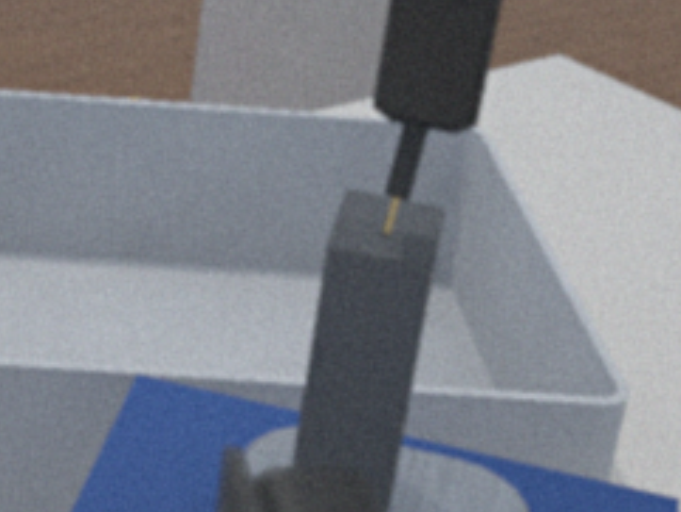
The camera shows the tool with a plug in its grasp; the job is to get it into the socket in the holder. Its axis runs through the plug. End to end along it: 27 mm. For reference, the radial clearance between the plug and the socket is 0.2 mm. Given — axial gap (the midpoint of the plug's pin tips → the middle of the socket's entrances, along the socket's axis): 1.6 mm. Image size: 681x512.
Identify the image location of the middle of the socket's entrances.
(387, 226)
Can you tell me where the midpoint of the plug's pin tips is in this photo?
(388, 226)
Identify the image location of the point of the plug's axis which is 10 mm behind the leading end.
(407, 160)
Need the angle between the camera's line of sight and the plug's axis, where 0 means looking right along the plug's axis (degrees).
72 degrees
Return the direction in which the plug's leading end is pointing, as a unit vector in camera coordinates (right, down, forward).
[-0.20, 0.94, 0.28]
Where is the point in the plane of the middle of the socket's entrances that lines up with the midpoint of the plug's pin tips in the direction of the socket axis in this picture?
(387, 236)
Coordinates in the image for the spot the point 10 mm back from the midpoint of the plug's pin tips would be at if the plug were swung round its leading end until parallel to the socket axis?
(400, 162)
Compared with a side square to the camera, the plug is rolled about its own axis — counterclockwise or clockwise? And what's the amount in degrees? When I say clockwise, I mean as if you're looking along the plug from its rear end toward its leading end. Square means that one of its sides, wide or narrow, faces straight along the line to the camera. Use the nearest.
Hard to tell from this view: somewhere between 13 degrees clockwise and 18 degrees counterclockwise. I'd look again from closer, or from another side.
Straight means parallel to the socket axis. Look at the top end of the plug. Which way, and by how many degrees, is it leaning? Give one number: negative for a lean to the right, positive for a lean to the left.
-5°
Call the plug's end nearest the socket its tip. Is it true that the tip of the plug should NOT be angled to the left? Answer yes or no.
yes
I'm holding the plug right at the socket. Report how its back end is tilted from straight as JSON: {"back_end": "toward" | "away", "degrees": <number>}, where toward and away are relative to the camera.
{"back_end": "away", "degrees": 7}
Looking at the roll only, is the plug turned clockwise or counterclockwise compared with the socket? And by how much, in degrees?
Can't tell exactly from this view: somewhere between 9 degrees clockwise and 23 degrees counterclockwise. A closer look or another angle would help.
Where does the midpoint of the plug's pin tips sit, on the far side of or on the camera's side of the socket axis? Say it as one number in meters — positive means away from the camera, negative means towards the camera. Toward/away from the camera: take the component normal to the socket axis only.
-0.0032
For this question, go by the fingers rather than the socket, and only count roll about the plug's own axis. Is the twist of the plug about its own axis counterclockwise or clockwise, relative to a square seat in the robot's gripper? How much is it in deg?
Hard to tell from this view: probably between 25 degrees clockwise and 7 degrees counterclockwise. A closer look or another angle would help.
